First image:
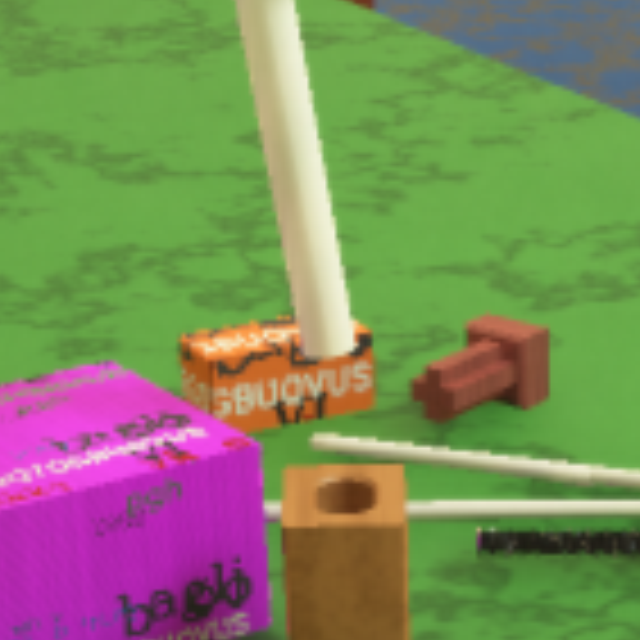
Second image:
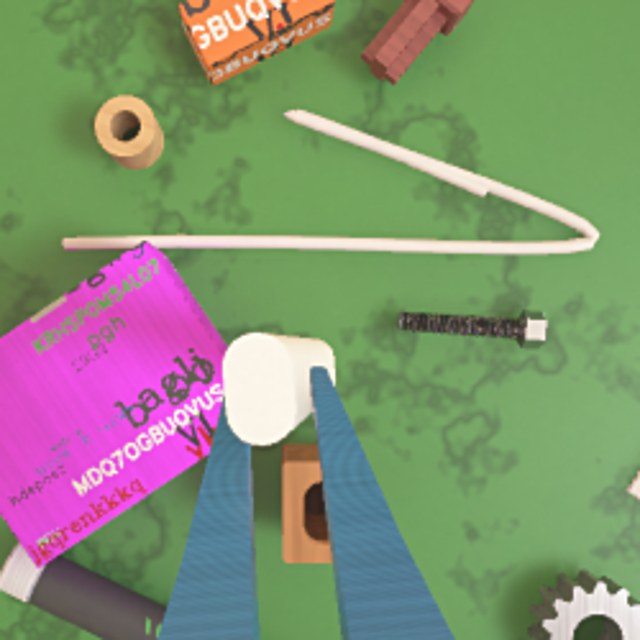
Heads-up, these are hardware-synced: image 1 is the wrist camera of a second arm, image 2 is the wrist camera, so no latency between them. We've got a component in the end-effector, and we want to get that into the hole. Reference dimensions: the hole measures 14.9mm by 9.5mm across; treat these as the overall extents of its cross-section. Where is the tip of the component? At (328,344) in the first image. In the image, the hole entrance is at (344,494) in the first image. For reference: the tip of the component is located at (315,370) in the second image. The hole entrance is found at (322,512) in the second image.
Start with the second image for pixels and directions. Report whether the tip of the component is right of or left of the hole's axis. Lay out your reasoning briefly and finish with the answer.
Tip at (315,370), hole at (322,512)
Gap along the axis ≈ 13.0 mm
Pushed straight in, it lands at (312,368)
Its miss has a component of 10.5 px left
Scale that way ≈ 4.08 px/mm
Offset = 10.5 / 4.08 = 2.6 mm
=> Left
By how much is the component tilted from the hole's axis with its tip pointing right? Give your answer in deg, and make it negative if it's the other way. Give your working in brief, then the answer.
Tip at (315,370)
50 mm back along its center line: (289,378)
If it were straight, that would be at (329,381)
The difference has a component of 40.3 px left
At about 5.94 px/mm, that's 40.3 / 5.94 = 6.8 mm
Its rear end leans asin(6.8 / 50) = 8° that way, so its tip points right
=> 8
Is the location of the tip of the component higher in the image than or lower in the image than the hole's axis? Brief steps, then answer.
Tip at (315,370), hole at (322,512)
Gap along the axis ≈ 13.0 mm
Pushed straight in, it lands at (312,368)
Its miss has a component of 144.0 px up in the image
Scale that way ≈ 4.07 px/mm
Offset = 144.0 / 4.07 = 35.4 mm
=> Higher
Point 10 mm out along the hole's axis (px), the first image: (342,435)
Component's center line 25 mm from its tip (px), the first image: (301,201)
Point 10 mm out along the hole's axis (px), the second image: (325,521)
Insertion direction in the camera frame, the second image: [0.02, -0.01, 1.00]
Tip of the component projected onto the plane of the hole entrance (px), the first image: (331,415)
